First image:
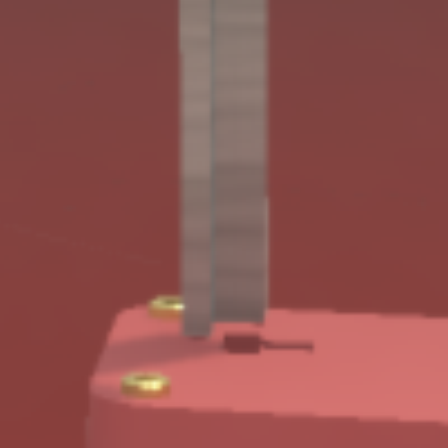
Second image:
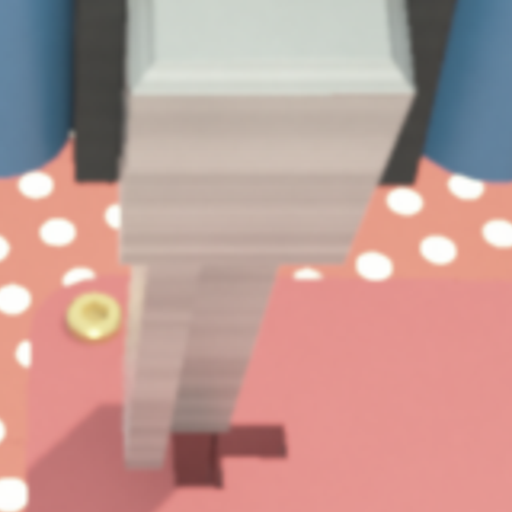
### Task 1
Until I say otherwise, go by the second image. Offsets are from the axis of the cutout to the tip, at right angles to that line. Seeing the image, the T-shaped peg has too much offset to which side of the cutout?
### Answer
The left
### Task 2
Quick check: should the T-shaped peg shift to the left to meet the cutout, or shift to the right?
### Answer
It should shift to the right.
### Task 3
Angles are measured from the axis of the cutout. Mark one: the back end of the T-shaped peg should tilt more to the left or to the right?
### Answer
left
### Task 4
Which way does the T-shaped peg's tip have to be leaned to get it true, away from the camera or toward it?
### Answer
Toward
